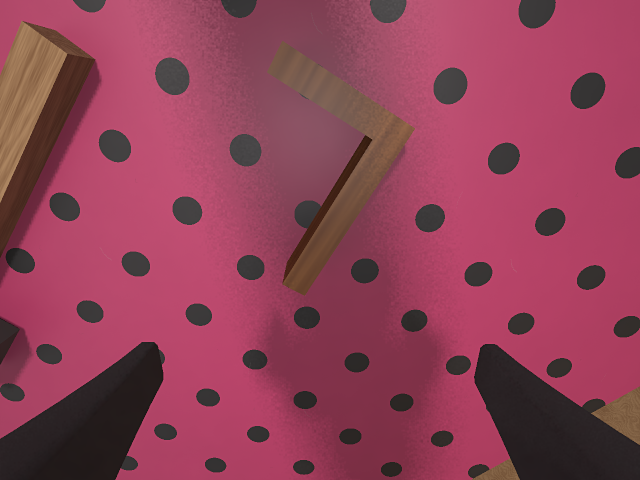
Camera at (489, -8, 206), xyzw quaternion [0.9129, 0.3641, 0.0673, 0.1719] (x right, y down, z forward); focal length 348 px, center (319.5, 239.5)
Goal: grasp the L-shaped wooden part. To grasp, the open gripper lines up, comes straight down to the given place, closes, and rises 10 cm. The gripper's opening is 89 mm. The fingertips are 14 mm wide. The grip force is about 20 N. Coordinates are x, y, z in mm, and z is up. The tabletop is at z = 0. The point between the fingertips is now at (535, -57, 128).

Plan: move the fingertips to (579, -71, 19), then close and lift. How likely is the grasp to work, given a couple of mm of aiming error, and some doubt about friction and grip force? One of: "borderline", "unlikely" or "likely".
unlikely

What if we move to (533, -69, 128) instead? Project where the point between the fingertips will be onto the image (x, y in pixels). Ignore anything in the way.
(286, 382)

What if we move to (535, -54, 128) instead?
(327, 354)
